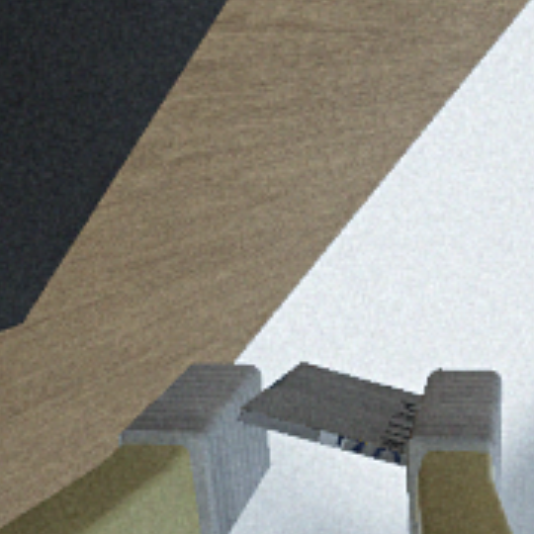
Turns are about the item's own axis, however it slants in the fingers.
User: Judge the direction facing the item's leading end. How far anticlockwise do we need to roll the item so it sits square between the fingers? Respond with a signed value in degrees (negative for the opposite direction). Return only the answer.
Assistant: -15.2

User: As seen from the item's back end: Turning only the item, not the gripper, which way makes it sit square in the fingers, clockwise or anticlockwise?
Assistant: anticlockwise

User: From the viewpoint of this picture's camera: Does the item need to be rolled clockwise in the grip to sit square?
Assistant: no

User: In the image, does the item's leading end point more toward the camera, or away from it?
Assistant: away
